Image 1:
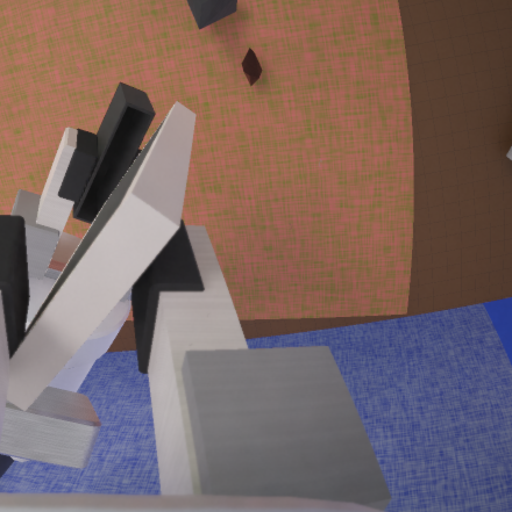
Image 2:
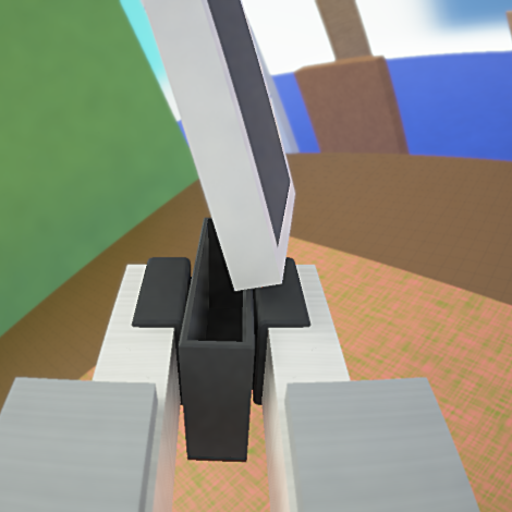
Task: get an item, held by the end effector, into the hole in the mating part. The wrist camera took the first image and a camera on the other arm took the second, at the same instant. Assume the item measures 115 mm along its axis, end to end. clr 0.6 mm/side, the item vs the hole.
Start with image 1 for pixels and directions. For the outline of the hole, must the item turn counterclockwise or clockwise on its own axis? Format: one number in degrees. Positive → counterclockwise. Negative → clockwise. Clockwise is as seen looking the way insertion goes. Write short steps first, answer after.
Across its leading end, its midline runs from (139, 154) to (157, 167)
Matched to the hole, that would run from (138, 155) to (158, 165)
So it's rolled about 9° clockwise
Answer: +9
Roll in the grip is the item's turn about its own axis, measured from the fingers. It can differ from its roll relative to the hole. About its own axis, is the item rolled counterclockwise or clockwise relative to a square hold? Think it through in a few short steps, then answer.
Across its leading end, its midline runs from (139, 154) to (157, 167)
Square in the fingers, that would run from (137, 159) to (159, 161)
So it's rolled about 31° clockwise
Answer: clockwise
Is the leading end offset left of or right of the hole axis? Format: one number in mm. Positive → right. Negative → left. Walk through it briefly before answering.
Leading end at (148, 160), hole at (112, 168)
Gap along the axis ≈ 3.8 mm
Pushed straight in, it lands at (147, 156)
Its miss has a component of 36.8 px right
Scale that way ≈ 2.5 px/mm
Offset = 36.8 / 2.5 = 14.7 mm
Answer: +14.7
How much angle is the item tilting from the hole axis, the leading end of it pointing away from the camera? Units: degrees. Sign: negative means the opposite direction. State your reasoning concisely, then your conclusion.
Leading end at (148, 160)
50 mm back along its center line: (128, 201)
If it were straight, that would be at (168, 227)
The difference has a component of 30.0 px toward the camera
At about 2.89 px/mm, that's 30.0 / 2.89 = 10.4 mm
Its rear end leans asin(10.4 / 50) = 12° that way, so its leading end points away from the camera
Answer: +12
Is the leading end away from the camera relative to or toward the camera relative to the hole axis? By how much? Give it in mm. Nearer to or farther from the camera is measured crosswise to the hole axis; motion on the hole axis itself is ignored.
toward, 1.8 mm
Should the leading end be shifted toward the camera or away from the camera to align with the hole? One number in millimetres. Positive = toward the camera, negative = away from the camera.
-1.8
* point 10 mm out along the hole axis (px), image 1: (113, 179)
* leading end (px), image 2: (271, 231)
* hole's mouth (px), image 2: (222, 265)
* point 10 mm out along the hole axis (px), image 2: (223, 222)
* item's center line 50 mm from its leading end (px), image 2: (210, 17)
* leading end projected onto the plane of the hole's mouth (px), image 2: (270, 246)
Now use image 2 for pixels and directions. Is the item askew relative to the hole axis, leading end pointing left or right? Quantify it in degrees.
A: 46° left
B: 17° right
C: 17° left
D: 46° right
B
